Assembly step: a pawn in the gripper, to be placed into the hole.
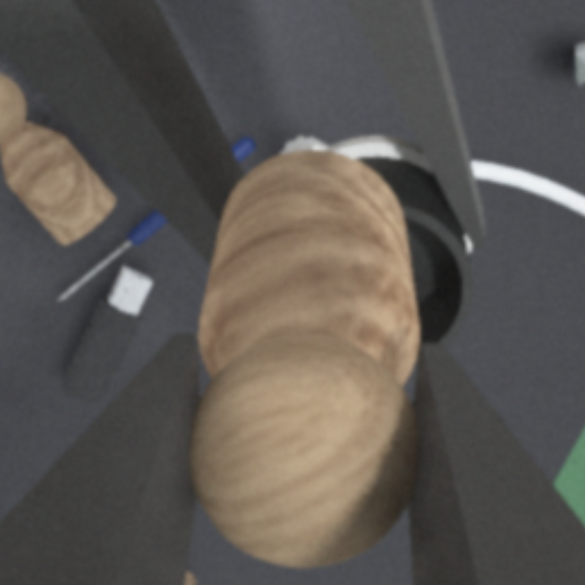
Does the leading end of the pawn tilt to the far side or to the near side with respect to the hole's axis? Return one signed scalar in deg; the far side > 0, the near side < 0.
1.9

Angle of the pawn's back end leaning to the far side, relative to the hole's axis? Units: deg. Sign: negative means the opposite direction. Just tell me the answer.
-1.9

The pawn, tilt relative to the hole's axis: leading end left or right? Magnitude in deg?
1.1° left

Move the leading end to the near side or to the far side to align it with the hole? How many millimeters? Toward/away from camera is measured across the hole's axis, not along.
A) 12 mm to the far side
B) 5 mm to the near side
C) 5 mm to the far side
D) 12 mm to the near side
A

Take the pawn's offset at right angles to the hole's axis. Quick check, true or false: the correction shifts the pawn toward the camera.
False

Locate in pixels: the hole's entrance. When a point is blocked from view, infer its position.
(375, 294)

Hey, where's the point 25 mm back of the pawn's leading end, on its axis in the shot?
(309, 323)

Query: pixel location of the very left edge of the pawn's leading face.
(224, 238)

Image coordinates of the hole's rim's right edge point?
(462, 295)

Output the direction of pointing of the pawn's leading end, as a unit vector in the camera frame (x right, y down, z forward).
[0.01, -0.58, 0.81]

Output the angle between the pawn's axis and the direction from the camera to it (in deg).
24.7

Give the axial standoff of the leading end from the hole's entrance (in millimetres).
5

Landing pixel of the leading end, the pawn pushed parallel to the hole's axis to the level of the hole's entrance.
(314, 224)

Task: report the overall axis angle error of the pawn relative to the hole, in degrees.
2.2
